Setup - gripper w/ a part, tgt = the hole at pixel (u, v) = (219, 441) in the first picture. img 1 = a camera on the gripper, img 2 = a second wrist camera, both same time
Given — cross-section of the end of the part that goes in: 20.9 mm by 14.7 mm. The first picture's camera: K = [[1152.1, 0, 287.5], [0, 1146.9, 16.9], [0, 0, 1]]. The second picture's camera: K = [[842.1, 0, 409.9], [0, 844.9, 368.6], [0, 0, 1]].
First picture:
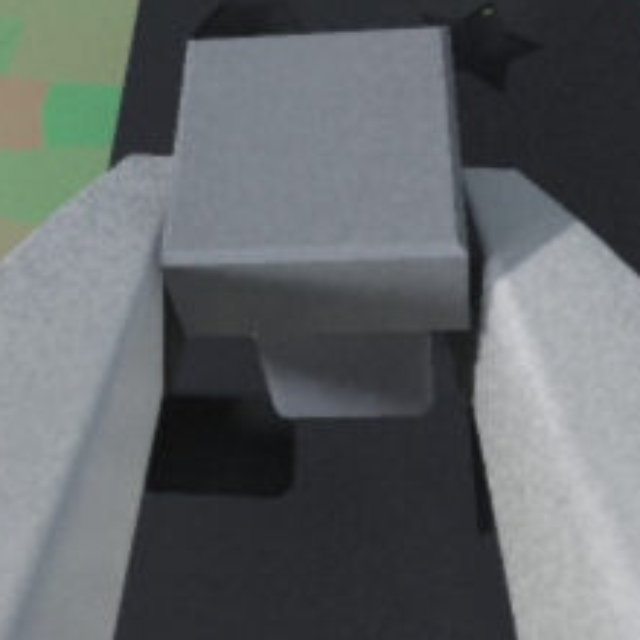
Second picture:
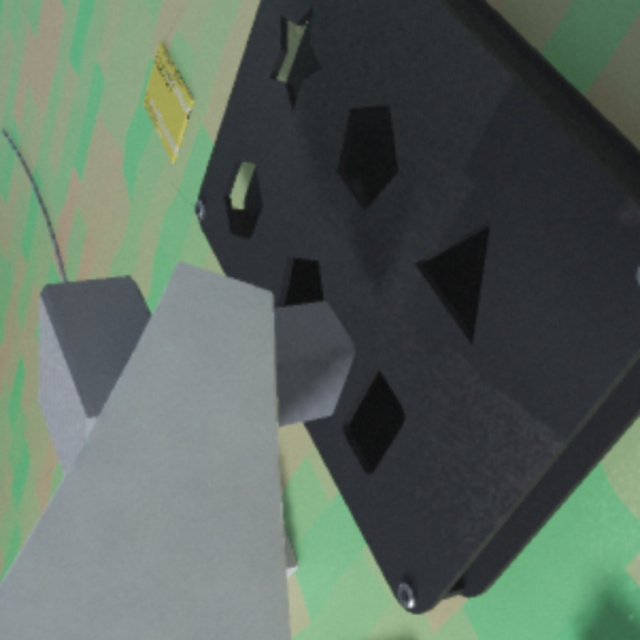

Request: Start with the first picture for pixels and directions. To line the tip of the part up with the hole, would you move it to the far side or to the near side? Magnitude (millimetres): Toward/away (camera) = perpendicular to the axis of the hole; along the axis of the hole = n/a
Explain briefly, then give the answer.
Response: The first picture: tip at (352, 364), hole at (219, 441)
The second picture: tip at (327, 359), hole at (372, 422)
Let g be the gap along the axis, d the offset away from the first picture's camera, and s the offset to the right in the first picture
s ≈ 18.1 mm
In the first picture it looks 8.1 mm out along the axis: 0.41 g + 0.9 d - 0.11 s = 8.1
In the second picture it looks 7.4 mm out along the axis: 0.82 g + 0.35 d - 0.46 s = 7.4
Solving: g = 17.9 mm, d = 3.1 mm
So: near side, 3.1 mm
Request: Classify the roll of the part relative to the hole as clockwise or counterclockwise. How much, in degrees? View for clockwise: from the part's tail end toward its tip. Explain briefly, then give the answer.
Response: Across its tip, its midline runs from (275, 365) to (431, 362)
Matched to the hole, that would run from (275, 365) to (431, 362)
So it's rolled about 0°
So: 0°
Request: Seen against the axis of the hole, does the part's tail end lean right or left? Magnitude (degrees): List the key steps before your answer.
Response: Tip at (352, 364)
50 mm back along its center line: (314, 136)
If it were straight, that would be at (379, 129)
The difference has a component of 64.8 px left
At about 9.74 px/mm, that's 64.8 / 9.74 = 6.7 mm
Its tail end leans asin(6.7 / 50) = 8° that way, so its tip points right
So: left, 8°
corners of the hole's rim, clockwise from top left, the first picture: (149, 387), (296, 393), (293, 498), (136, 492)
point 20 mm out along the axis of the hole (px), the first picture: (214, 374)
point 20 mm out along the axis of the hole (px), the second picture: (294, 432)
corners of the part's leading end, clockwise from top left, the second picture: (323, 296), (357, 349), (330, 420), (300, 368)
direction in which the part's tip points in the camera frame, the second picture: [0.82, -0.17, 0.54]
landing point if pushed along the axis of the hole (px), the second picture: (397, 354)
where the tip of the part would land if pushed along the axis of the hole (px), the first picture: (345, 423)
